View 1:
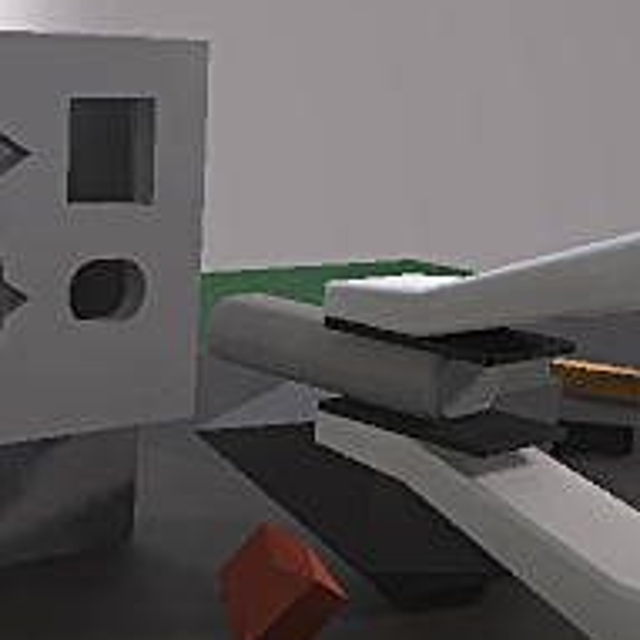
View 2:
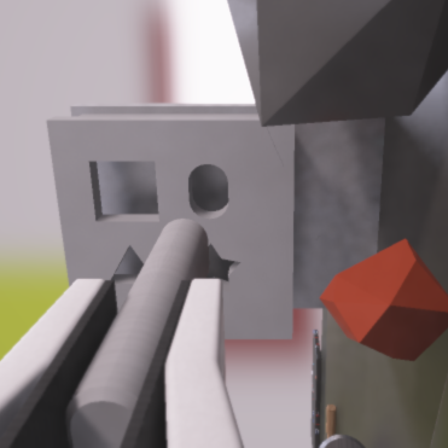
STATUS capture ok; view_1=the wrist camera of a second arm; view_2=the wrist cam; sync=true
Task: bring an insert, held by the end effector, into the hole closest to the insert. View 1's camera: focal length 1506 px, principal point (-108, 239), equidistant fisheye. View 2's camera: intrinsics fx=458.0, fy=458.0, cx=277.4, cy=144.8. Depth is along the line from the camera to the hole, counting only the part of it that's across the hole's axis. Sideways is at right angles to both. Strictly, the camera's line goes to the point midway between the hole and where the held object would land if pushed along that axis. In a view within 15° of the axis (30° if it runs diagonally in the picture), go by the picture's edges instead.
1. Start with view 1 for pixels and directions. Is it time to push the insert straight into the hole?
Yes. It's lined up and straight, so slide it straight in.
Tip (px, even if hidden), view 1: (238, 325)
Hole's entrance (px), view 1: (107, 291)
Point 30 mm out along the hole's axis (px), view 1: (202, 315)
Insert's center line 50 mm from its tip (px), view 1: (443, 378)
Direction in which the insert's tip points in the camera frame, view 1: [-0.47, -0.12, 0.87]
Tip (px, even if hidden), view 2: (186, 249)
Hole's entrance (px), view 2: (208, 191)
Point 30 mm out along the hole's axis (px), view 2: (192, 231)
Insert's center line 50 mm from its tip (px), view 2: (120, 415)
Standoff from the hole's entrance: 40.2 mm
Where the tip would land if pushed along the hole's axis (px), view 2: (209, 191)
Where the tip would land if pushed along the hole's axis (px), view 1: (107, 292)
